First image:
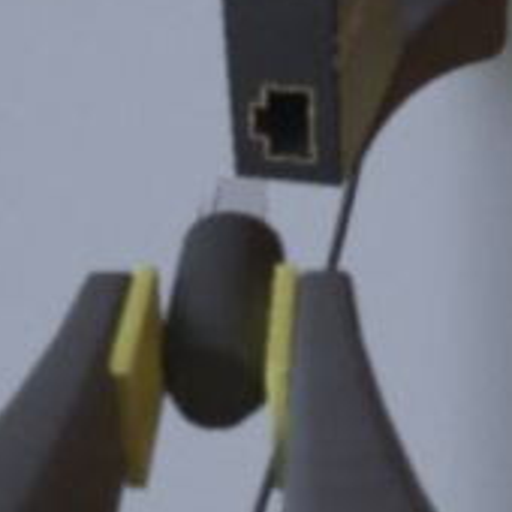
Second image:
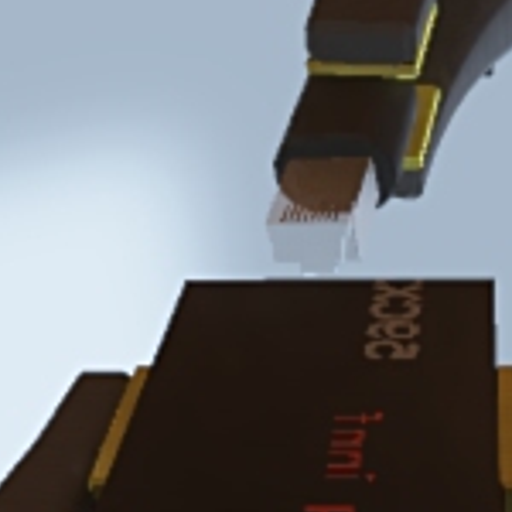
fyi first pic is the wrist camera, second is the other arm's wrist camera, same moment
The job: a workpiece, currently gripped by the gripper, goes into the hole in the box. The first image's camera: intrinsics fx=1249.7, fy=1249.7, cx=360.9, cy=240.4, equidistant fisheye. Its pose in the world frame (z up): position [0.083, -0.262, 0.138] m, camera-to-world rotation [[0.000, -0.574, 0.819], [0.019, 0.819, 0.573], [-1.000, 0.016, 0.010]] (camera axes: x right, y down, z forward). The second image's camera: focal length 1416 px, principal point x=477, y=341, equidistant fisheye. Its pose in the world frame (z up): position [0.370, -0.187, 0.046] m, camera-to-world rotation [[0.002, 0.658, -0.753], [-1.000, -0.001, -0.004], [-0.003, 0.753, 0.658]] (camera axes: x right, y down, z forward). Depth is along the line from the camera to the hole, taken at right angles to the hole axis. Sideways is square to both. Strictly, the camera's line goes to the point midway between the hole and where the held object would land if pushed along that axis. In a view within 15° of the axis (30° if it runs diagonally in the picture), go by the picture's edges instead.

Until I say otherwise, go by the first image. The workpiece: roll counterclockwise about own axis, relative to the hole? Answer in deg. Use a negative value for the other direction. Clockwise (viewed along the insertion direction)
-6
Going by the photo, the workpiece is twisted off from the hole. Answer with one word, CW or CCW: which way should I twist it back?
CCW
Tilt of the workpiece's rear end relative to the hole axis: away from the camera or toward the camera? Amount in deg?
Toward, 12°
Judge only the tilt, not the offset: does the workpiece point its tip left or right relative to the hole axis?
Left
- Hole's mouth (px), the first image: x=288, y=124
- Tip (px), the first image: x=241, y=215
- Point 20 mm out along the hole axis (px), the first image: x=251, y=192
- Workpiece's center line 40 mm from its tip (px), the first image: x=215, y=382
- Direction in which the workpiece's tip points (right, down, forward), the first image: [-0.01, -0.48, 0.88]
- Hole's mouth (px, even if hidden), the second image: x=289, y=341
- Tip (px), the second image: x=312, y=243
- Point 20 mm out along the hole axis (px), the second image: x=307, y=264
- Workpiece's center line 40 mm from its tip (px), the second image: x=365, y=82
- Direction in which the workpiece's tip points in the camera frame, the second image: [-0.11, 0.66, -0.74]
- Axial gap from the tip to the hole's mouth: 25.7 mm
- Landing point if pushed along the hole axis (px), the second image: x=288, y=338
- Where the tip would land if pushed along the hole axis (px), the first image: x=290, y=124
